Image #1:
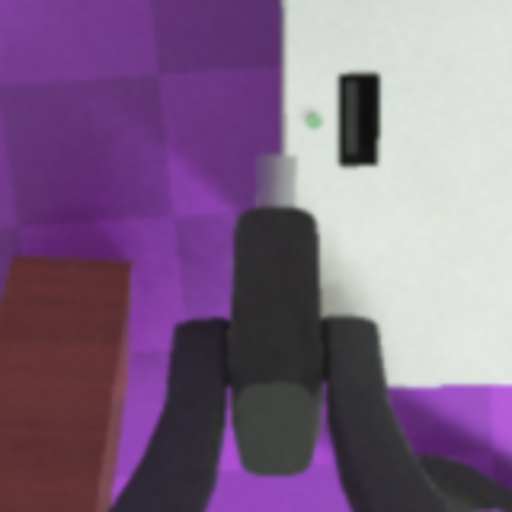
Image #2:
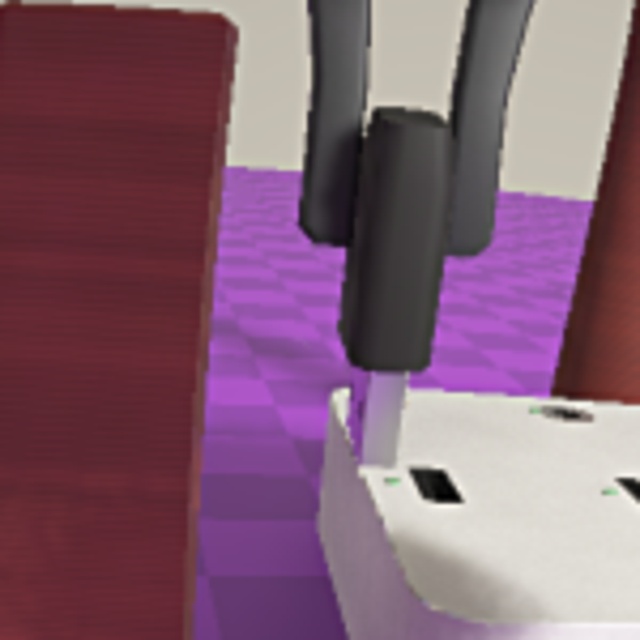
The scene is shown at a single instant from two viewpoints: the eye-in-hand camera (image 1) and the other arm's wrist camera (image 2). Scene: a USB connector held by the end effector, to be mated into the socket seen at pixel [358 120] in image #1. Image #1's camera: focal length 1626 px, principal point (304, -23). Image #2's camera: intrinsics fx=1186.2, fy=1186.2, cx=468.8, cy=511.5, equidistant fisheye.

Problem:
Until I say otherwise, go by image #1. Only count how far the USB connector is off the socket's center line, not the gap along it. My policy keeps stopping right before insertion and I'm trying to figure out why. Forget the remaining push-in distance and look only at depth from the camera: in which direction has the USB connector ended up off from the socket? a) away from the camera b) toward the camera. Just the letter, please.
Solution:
a
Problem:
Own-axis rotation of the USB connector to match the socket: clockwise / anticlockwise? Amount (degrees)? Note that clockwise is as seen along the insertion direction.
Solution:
0.0°
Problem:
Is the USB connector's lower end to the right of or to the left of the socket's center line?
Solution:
Left
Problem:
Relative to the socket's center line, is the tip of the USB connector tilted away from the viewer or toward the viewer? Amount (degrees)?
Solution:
6.5° toward
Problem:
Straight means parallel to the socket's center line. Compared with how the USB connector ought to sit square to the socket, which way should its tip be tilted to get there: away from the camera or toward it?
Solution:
Away from the camera
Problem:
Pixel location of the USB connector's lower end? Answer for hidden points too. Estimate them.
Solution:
(277, 196)
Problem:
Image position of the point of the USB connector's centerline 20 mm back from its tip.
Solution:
(276, 306)
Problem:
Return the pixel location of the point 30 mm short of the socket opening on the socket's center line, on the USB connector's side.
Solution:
(374, 249)
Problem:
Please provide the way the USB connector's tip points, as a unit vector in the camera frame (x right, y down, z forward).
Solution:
[-0.01, -0.47, 0.88]
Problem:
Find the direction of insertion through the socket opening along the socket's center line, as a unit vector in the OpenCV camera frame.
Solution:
[-0.02, -0.36, 0.93]
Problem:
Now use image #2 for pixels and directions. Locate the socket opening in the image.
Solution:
(434, 484)
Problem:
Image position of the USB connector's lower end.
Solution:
(370, 446)
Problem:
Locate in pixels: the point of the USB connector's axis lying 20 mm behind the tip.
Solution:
(390, 282)
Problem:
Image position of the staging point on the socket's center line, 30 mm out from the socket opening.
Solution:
(466, 247)
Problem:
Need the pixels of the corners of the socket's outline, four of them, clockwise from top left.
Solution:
(405, 466), (444, 468), (466, 503), (424, 502)
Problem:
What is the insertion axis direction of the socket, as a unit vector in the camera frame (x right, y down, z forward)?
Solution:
[-0.13, 0.93, 0.35]
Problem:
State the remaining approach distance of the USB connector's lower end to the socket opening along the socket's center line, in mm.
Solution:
7 mm
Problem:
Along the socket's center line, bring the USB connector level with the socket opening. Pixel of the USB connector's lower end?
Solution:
(364, 500)
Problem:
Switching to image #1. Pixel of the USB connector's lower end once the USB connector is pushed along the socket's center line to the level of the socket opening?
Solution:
(277, 169)
